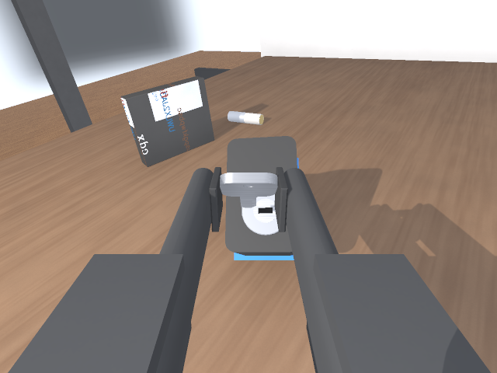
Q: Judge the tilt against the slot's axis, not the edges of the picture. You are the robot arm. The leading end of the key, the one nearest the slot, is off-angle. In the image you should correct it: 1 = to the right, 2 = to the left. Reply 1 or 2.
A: 1
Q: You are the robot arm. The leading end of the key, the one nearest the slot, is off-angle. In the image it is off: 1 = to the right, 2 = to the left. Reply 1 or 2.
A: 2
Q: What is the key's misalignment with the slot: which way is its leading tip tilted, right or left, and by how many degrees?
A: Left, 7 degrees
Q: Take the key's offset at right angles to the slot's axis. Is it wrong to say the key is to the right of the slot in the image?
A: Yes
